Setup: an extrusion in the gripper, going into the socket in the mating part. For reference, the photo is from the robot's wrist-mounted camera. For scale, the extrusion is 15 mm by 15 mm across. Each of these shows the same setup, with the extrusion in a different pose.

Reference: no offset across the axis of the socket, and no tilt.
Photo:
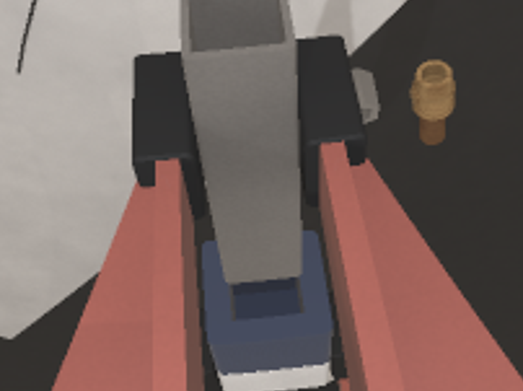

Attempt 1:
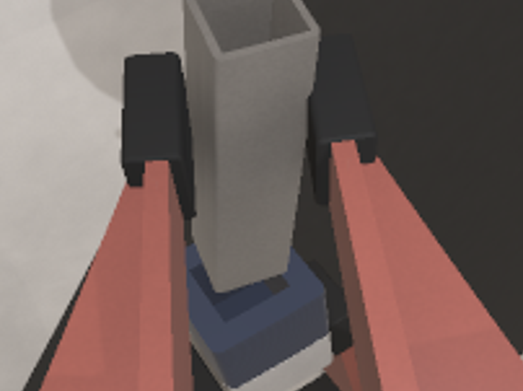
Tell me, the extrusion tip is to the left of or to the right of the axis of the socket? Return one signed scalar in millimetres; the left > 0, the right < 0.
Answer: -1.5

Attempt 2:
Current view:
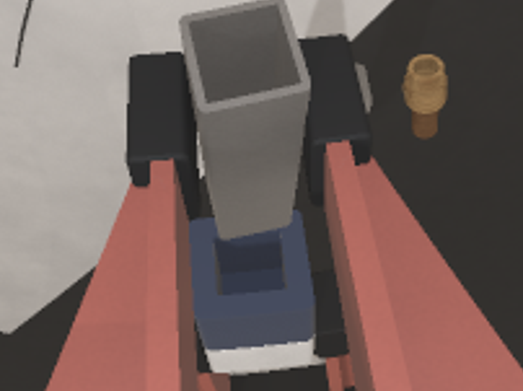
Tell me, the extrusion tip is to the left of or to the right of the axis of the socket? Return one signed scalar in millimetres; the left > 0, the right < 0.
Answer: -1.5

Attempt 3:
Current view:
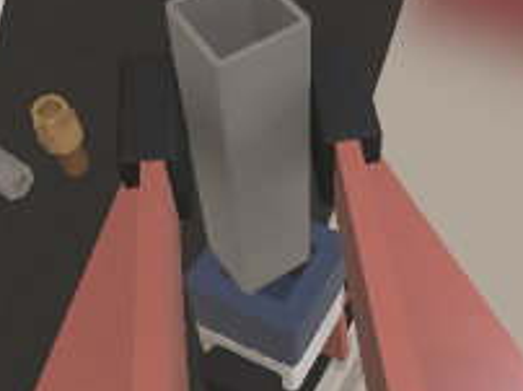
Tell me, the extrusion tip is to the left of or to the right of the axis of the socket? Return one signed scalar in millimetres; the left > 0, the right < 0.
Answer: 1.9

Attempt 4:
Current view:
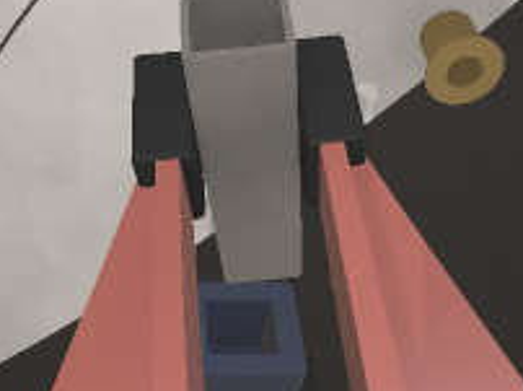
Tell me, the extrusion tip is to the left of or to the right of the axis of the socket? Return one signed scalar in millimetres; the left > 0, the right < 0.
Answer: 0.0

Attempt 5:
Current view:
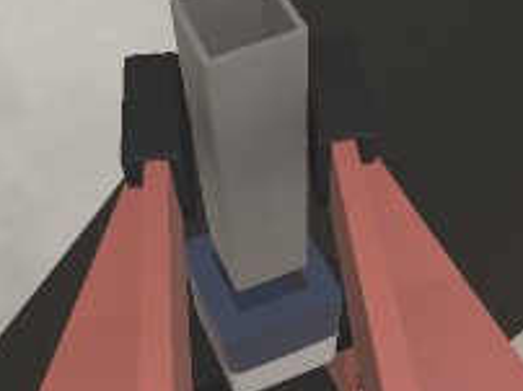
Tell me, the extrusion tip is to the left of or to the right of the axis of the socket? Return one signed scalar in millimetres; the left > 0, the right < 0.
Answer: 0.0

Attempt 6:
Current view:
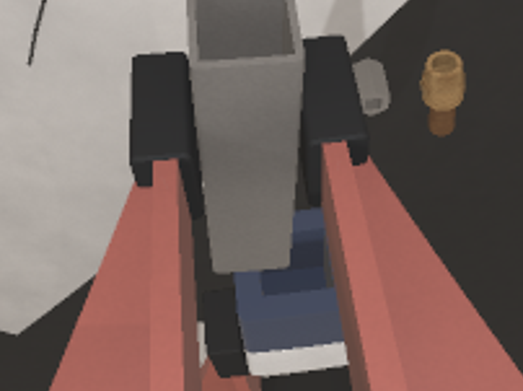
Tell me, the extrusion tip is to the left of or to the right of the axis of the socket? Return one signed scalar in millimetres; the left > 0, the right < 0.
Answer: 9.0

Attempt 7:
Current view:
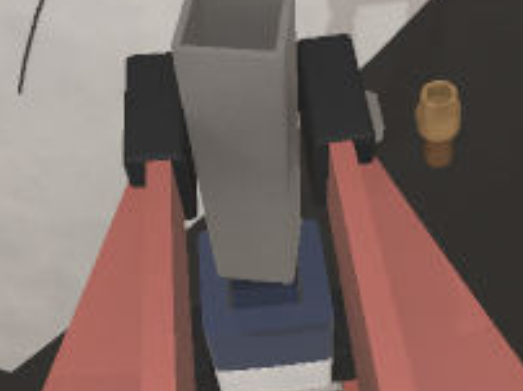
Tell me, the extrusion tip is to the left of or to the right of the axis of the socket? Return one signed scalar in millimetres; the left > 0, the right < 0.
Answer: 0.0
